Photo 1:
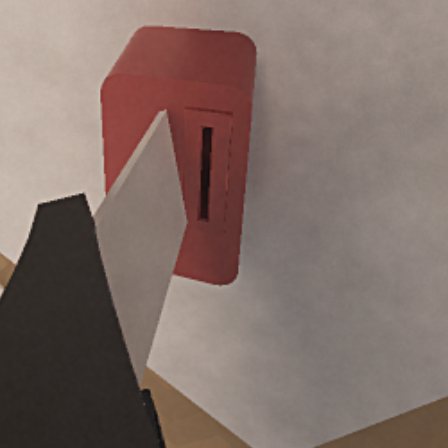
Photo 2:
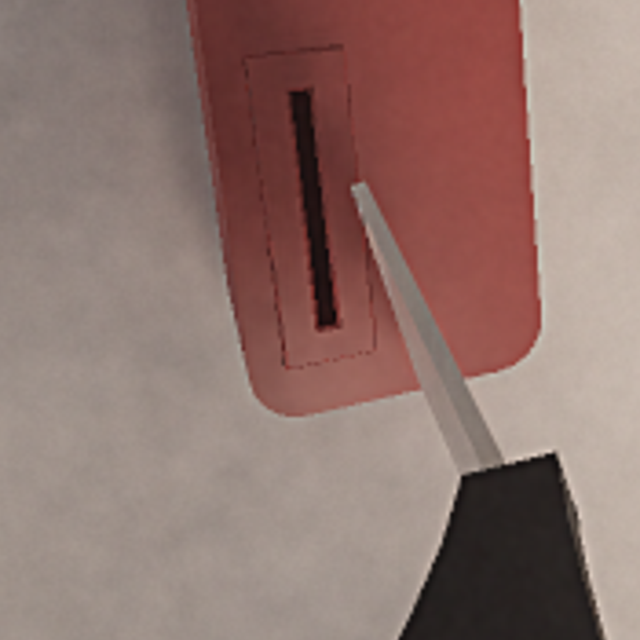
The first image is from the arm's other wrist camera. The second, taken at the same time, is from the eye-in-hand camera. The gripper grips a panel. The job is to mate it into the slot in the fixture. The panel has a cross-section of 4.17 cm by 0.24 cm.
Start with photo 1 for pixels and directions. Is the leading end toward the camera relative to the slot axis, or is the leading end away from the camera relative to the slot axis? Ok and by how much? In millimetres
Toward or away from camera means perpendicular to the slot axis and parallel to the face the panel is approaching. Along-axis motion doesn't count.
9 mm toward
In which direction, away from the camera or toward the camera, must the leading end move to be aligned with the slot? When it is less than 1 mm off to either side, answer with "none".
Away
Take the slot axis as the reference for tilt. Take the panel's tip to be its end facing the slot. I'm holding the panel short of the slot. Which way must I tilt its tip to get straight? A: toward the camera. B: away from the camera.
A
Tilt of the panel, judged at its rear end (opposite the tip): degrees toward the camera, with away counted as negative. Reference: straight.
13°
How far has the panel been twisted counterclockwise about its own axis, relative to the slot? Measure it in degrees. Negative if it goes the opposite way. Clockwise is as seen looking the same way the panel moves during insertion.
+13
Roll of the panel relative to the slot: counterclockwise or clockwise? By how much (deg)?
13 deg counterclockwise
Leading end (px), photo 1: (173, 166)
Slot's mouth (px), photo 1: (205, 175)
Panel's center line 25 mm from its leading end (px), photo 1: (159, 200)
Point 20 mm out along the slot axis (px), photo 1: (198, 212)
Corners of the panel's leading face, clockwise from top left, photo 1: (159, 110), (166, 110), (187, 221), (180, 221)
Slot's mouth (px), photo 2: (314, 212)
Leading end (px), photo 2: (392, 286)
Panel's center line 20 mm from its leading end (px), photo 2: (425, 357)
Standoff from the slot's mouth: 12 mm
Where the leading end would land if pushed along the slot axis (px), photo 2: (377, 263)
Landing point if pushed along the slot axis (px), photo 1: (179, 147)
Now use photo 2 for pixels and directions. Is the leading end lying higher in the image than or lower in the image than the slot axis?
Lower
